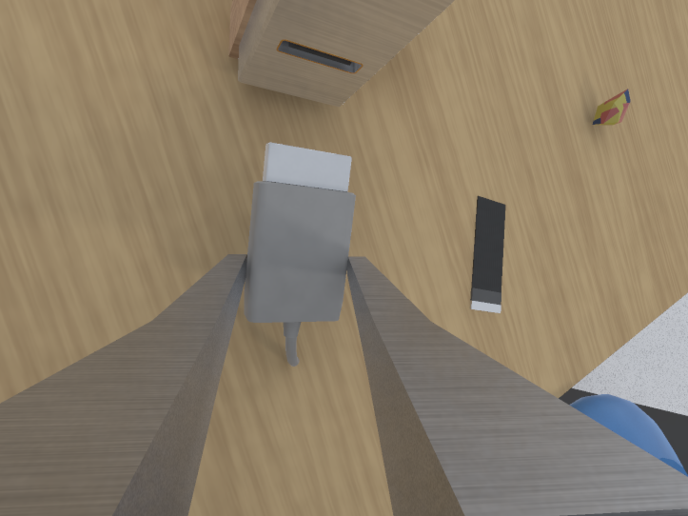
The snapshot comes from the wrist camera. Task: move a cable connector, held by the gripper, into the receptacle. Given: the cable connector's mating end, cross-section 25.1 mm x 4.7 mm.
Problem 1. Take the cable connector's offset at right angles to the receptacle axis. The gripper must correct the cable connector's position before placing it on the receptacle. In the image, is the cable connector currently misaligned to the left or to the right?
To the left
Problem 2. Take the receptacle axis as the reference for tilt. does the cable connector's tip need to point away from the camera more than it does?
yes
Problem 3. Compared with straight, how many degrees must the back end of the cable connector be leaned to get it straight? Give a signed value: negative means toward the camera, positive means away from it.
-13°
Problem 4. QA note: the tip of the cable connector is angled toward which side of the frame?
Right
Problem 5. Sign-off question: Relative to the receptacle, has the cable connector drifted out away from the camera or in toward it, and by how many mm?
In toward the camera, 2 mm
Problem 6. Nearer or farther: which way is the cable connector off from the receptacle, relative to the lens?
Nearer
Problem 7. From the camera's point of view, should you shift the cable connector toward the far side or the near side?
The far side
